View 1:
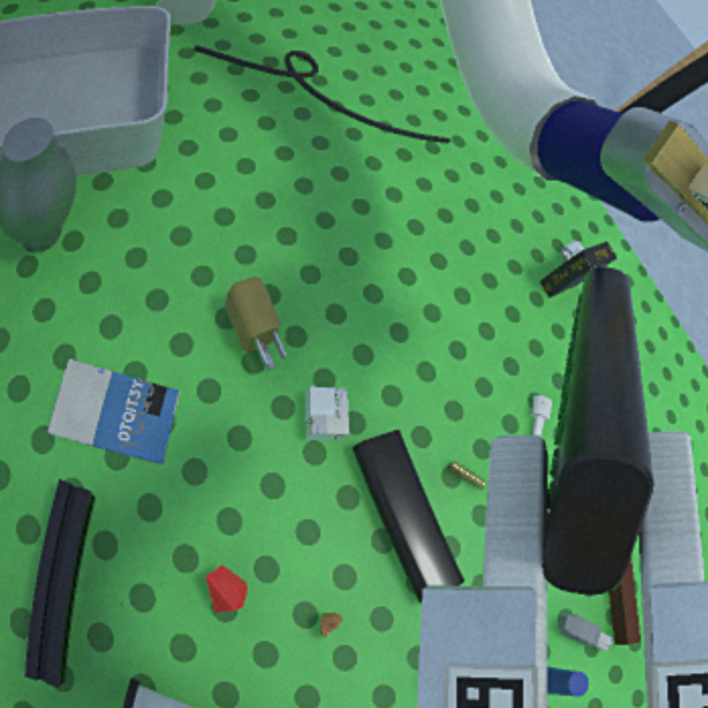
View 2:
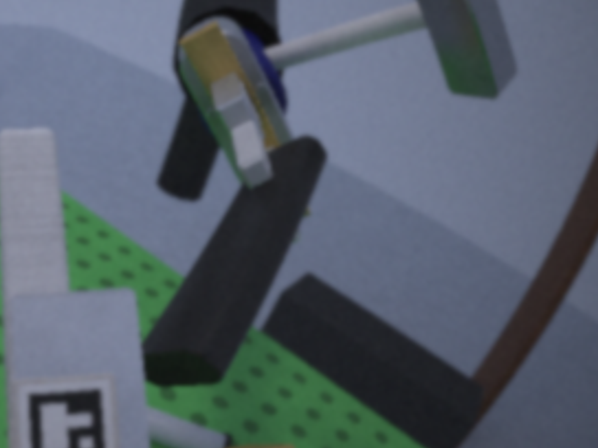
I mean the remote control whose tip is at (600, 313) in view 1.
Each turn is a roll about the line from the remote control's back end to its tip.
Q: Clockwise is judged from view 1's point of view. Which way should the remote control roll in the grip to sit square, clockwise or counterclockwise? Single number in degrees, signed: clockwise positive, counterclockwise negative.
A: -13

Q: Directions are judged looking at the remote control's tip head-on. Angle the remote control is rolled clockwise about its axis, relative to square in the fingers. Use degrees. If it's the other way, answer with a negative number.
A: -13

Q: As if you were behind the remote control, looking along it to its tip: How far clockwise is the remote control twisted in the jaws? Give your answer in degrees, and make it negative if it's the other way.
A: 13

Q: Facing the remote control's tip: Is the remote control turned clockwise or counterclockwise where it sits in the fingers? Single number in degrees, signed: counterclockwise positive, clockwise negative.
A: 13
